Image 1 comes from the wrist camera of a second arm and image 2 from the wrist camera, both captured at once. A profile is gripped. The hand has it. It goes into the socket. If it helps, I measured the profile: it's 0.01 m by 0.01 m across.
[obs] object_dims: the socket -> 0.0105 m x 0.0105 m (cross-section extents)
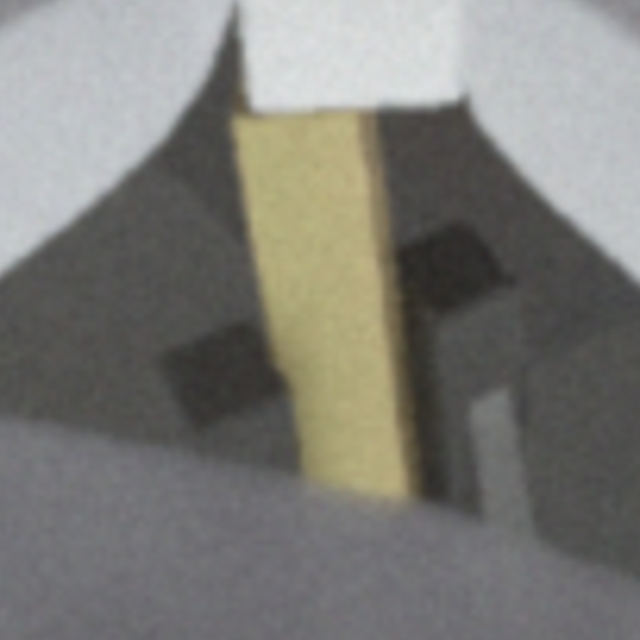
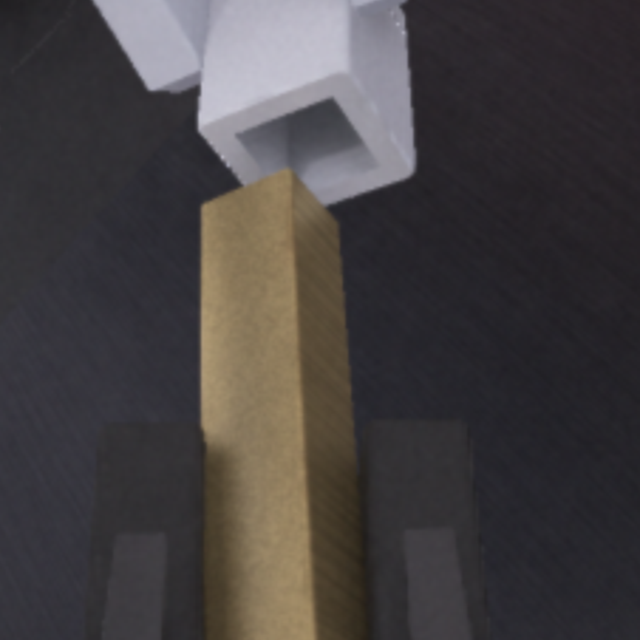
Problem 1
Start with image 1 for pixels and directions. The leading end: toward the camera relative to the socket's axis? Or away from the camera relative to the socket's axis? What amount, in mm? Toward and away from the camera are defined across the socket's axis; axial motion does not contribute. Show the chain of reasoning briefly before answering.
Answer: Image 1: leading end at (300, 73), socket at (360, 42)
Image 2: leading end at (270, 215), socket at (308, 150)
Let g be the gap along the axis, d the offset away from image 1's camera, and s the offset to the right in image 1
s ≈ -5.0 mm
In image 1 it looks 1.9 mm out along the axis: 0.81 g - 0.59 d - 0.01 s = 1.9
In image 2 it looks 6.4 mm out along the axis: 0.7 g + 0.67 d - 0.27 s = 6.4
Solving: g = 4.4 mm, d = 2.9 mm
=> Away, 2.9 mm

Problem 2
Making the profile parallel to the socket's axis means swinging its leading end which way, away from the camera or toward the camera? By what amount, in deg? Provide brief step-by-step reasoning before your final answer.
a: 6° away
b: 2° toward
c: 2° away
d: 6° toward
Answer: Leading end at (300, 73)
30 mm back along its center line: (339, 346)
If it were straight, that would be at (327, 358)
The difference has a component of 9.9 px away from the camera
At about 8.82 px/mm, that's 9.9 / 8.82 = 1.1 mm
Its rear end leans asin(1.1 / 30) = 2° that way, so its leading end points toward the camera
=> c

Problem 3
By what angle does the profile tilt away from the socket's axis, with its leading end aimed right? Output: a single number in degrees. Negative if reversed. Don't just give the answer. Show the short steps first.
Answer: Leading end at (300, 73)
30 mm back along its center line: (339, 346)
If it were straight, that would be at (327, 358)
The difference has a component of 13.0 px right
At about 11.51 px/mm, that's 13.0 / 11.51 = 1.1 mm
Its rear end leans asin(1.1 / 30) = 2° that way, so its leading end points left
=> -2

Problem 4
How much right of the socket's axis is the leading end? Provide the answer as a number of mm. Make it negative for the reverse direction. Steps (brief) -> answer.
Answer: Leading end at (300, 73), socket at (360, 42)
Gap along the axis ≈ 4.4 mm
Pushed straight in, it lands at (296, 27)
Its miss has a component of 63.1 px left
Scale that way ≈ 12.59 px/mm
Offset = 63.1 / 12.59 = 5.0 mm
=> -5.0

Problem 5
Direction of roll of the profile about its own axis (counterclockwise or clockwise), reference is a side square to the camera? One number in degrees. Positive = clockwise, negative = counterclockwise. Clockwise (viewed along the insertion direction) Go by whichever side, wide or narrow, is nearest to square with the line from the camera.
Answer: -11

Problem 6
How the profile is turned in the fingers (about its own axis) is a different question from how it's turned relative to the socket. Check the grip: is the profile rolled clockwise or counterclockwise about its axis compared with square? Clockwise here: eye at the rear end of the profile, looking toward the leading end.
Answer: Counterclockwise
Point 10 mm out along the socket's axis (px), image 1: (369, 145)
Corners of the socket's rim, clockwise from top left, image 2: (233, 134), (332, 96), (381, 167), (286, 200)
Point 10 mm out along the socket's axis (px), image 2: (307, 226)
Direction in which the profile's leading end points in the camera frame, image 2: [-0.07, -0.89, 0.44]
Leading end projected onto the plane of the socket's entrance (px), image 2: (272, 183)

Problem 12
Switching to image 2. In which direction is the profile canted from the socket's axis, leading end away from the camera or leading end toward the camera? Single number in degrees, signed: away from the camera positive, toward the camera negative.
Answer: -1
